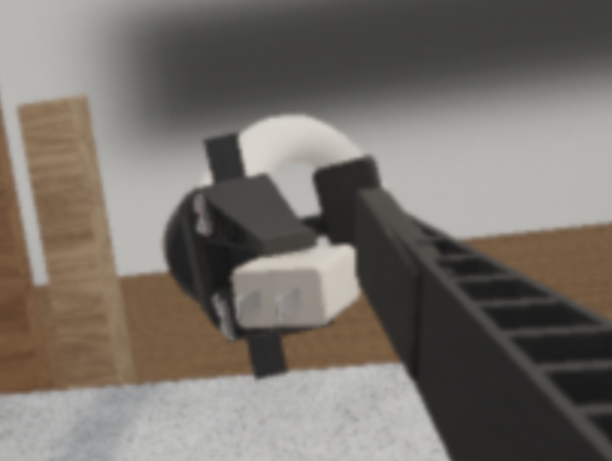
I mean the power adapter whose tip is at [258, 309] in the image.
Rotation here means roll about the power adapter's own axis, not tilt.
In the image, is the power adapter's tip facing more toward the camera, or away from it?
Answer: Toward
